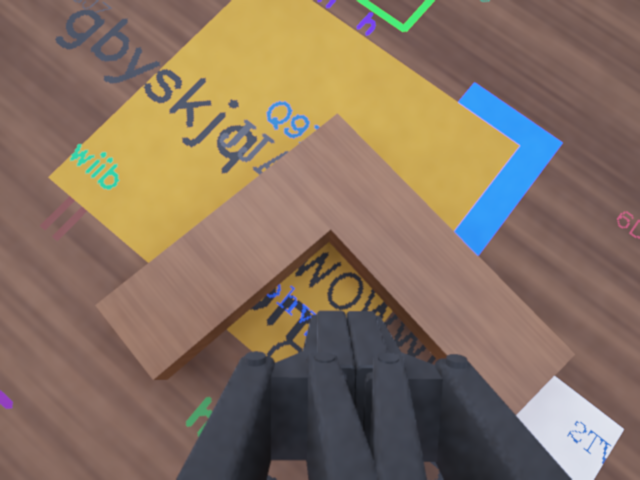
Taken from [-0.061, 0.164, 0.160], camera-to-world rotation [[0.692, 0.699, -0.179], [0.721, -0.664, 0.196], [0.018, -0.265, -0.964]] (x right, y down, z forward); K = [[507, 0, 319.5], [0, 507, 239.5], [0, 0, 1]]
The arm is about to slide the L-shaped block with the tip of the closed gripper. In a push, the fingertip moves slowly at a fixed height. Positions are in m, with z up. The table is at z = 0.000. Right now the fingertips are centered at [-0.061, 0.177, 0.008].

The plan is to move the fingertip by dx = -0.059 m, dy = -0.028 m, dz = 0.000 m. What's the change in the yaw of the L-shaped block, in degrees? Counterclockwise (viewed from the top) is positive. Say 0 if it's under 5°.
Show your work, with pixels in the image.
The push goes from [344, 347] to [140, 269].
In the image, it goes mostly left.
The center of mass is at [336, 265].
The push's line passes below the center of mass.
Pushing left, below the center of mass, turns it clockwise.
Answer: -29
